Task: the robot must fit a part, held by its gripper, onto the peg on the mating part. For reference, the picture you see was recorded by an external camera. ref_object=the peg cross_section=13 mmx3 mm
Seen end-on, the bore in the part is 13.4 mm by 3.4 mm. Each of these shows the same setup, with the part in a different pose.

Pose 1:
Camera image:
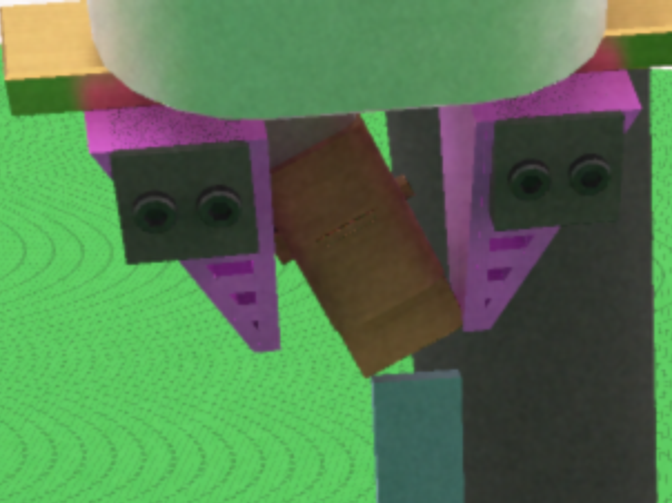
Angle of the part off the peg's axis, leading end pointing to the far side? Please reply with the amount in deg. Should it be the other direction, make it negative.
-3.8

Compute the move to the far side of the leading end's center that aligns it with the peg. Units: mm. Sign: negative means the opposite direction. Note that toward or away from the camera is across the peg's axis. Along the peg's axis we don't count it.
0.1

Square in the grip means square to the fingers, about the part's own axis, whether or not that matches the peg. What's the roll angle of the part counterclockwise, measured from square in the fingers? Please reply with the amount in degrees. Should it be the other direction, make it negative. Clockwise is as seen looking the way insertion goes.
-1.3

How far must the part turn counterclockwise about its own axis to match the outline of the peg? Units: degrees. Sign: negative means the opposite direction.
0.0

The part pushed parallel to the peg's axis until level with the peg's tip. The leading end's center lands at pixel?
(415, 376)

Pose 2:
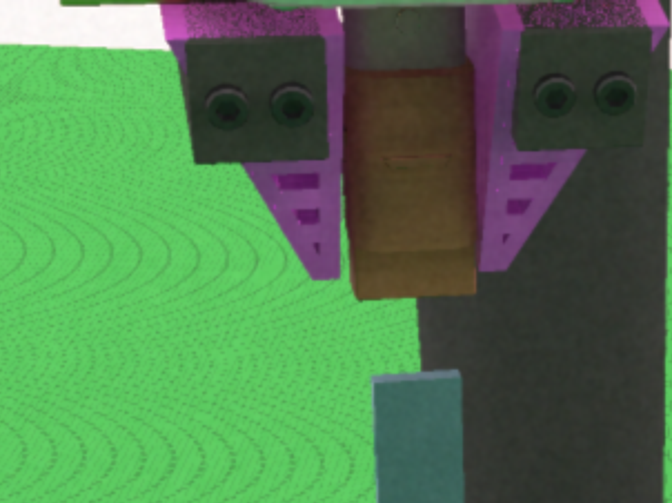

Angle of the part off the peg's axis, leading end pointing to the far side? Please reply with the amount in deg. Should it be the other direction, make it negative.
0.0

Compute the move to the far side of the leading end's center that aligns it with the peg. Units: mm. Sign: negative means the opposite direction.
0.0

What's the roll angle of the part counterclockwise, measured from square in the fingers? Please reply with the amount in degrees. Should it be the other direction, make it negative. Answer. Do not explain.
0.0

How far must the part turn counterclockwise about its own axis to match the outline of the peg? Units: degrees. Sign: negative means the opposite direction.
0.0

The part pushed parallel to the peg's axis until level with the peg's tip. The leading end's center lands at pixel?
(415, 376)

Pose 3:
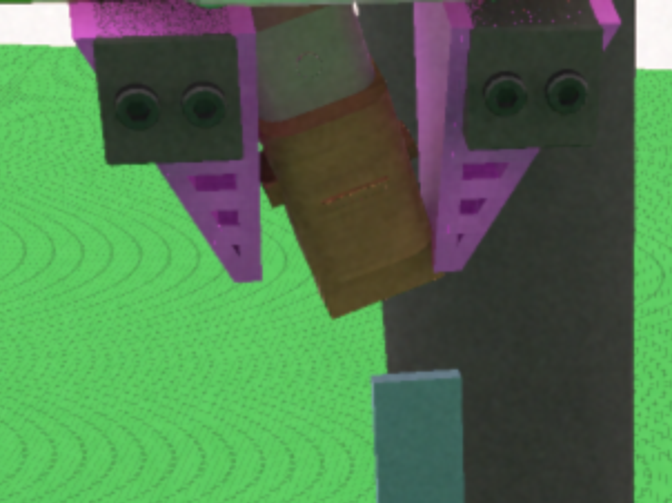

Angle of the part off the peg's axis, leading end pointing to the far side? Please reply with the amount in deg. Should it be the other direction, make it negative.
16.9

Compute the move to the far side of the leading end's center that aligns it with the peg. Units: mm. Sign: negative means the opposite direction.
0.7

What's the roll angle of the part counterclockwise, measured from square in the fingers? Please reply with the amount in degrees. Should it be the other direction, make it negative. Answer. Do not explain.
8.3

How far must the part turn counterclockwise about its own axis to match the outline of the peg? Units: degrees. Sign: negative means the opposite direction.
-6.2

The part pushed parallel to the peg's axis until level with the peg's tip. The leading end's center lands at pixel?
(385, 378)
